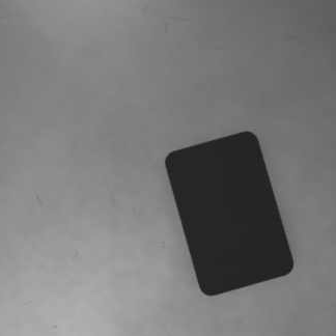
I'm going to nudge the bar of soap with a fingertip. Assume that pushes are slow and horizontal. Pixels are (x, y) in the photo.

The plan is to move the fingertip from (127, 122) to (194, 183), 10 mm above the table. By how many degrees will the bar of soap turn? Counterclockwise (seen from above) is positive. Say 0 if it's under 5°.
0
